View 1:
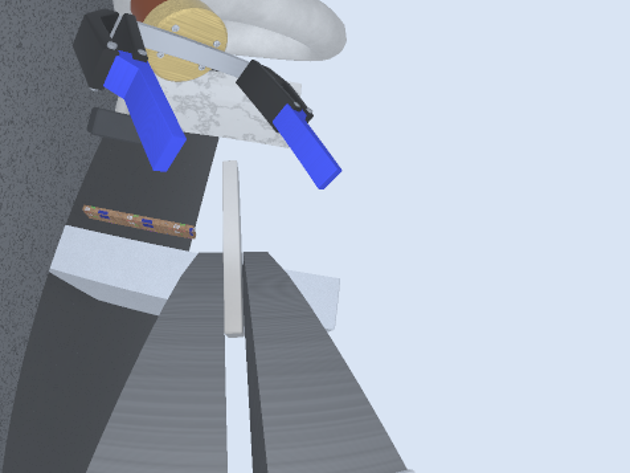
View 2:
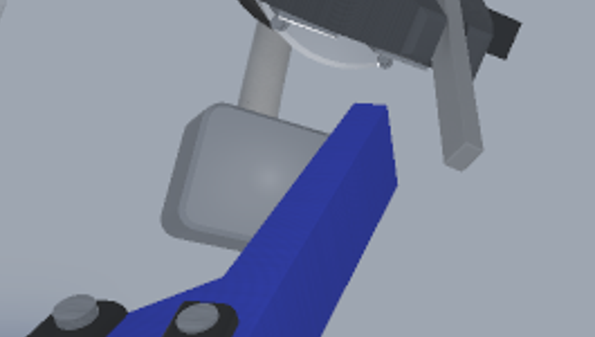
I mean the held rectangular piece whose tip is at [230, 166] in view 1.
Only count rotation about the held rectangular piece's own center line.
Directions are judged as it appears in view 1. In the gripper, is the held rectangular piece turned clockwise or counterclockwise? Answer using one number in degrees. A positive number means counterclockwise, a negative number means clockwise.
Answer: 8
